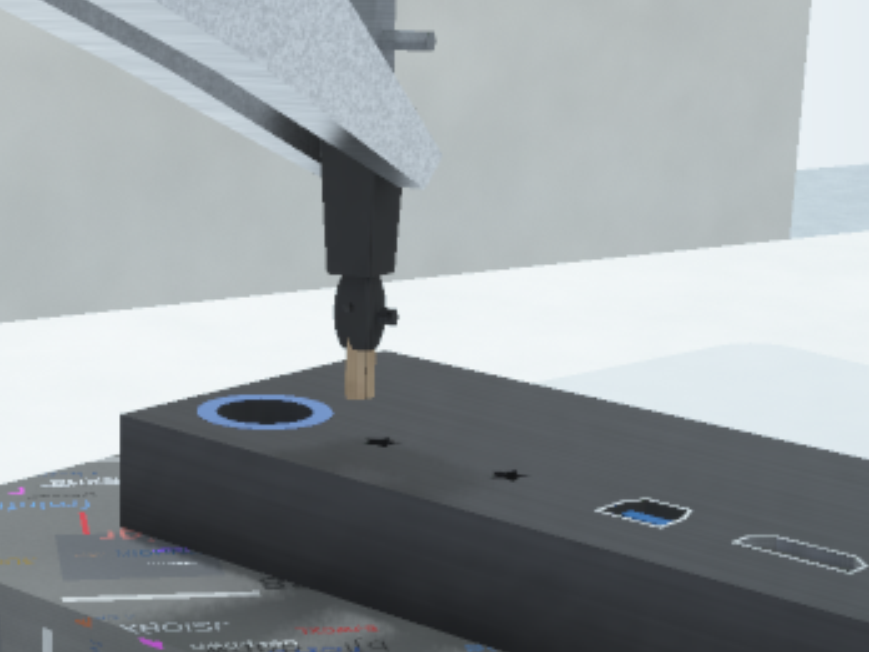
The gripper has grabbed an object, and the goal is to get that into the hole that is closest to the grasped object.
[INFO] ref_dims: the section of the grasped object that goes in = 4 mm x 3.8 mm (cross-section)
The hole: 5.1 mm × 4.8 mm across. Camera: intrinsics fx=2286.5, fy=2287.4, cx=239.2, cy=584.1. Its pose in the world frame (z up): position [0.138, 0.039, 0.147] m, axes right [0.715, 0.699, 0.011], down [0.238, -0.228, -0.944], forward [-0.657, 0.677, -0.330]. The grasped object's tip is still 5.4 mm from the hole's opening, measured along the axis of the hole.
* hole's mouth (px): (380, 442)
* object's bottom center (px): (358, 397)
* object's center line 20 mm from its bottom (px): (361, 245)
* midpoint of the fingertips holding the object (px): (386, 171)
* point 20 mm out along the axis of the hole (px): (385, 292)
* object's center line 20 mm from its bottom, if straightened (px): (362, 246)
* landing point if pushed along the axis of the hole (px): (357, 437)

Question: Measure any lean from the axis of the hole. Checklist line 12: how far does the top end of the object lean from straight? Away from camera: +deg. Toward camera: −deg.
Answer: 4°

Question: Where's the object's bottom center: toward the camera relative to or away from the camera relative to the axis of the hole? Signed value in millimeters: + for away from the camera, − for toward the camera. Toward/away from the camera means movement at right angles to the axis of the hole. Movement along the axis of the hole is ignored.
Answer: 2.1

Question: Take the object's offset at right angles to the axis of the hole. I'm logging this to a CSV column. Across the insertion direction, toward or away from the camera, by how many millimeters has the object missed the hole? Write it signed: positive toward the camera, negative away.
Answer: -2.1

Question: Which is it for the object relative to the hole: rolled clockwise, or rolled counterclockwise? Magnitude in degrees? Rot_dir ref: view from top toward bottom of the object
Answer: Can't tell exactly from this view: probably between 2° counterclockwise and 40° counterclockwise. A closer look or another angle would help.

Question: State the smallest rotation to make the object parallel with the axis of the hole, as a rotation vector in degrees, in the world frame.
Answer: [2, 3, 0]

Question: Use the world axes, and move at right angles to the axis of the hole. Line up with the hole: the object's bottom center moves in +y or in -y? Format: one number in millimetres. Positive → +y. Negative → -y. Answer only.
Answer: 0.5

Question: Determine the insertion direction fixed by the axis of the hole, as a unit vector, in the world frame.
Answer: [0.00, 0.00, -1.00]

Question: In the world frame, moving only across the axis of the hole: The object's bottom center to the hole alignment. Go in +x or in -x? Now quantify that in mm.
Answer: 3.7 mm +x

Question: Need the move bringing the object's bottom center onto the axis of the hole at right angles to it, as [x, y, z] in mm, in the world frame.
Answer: [3.7, 0.5, 0.0]
